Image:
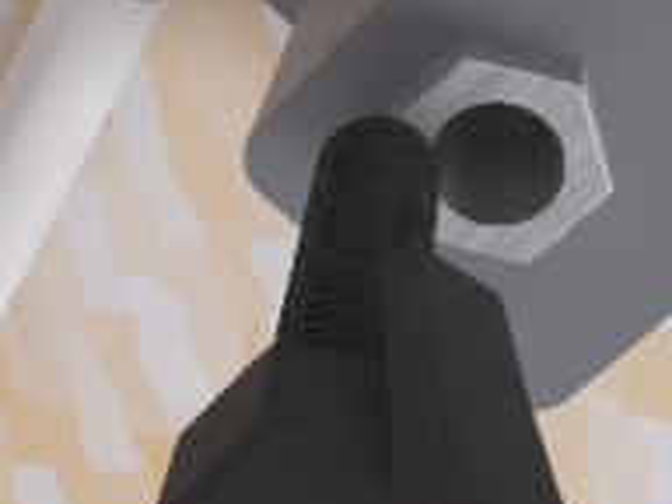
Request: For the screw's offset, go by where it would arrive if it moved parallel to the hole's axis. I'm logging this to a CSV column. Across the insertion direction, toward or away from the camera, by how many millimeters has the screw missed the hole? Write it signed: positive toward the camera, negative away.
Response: -1.8

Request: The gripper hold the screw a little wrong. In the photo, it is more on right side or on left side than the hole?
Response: Left side

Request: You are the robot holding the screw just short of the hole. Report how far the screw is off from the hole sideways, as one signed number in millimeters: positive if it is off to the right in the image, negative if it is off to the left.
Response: -14.8 mm

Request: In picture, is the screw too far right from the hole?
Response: No
